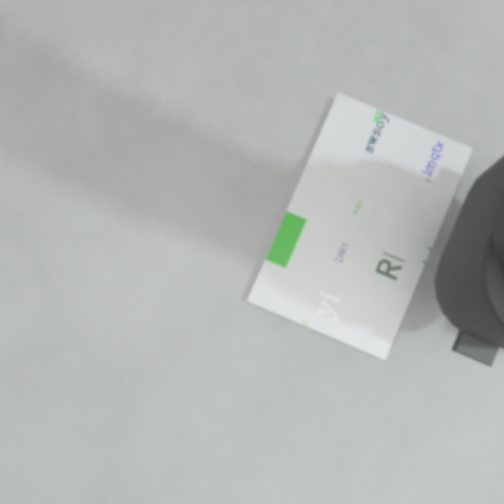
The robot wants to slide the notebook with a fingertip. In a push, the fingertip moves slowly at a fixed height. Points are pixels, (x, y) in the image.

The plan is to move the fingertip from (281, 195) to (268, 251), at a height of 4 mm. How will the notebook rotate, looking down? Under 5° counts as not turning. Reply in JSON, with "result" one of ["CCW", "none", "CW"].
{"result": "none"}
